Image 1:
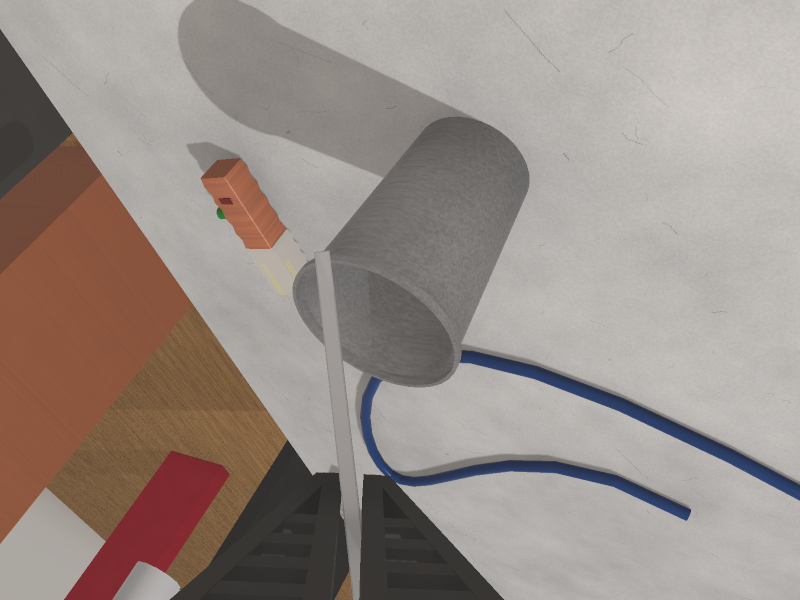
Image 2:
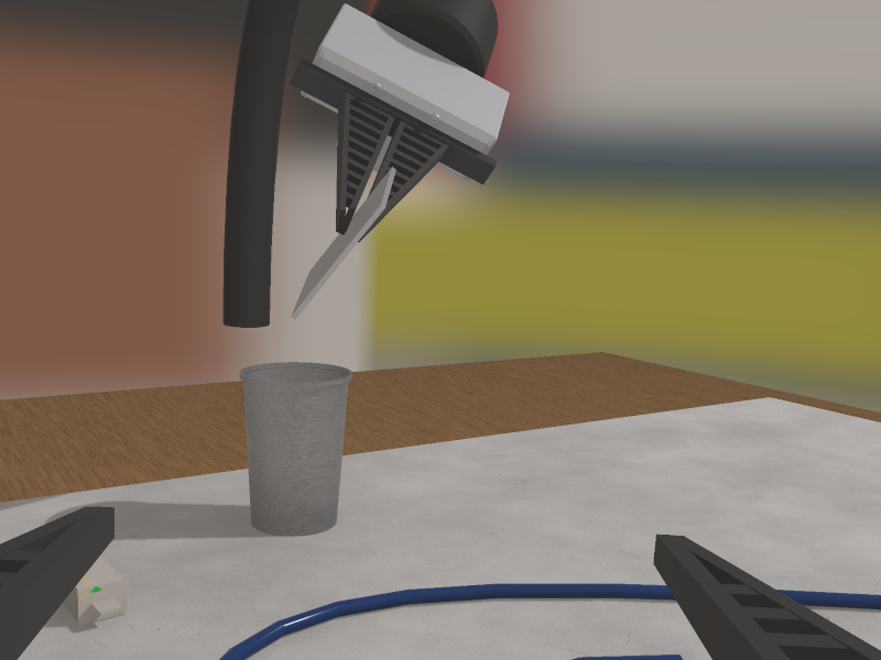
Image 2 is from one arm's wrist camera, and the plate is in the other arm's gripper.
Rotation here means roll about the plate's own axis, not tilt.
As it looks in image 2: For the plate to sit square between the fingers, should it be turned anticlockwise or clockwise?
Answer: Anticlockwise
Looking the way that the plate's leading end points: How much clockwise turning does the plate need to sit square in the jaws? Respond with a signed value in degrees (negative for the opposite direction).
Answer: 10
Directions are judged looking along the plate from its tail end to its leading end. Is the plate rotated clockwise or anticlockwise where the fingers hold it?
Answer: Anticlockwise
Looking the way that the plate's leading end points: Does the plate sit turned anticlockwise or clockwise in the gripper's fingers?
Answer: Anticlockwise
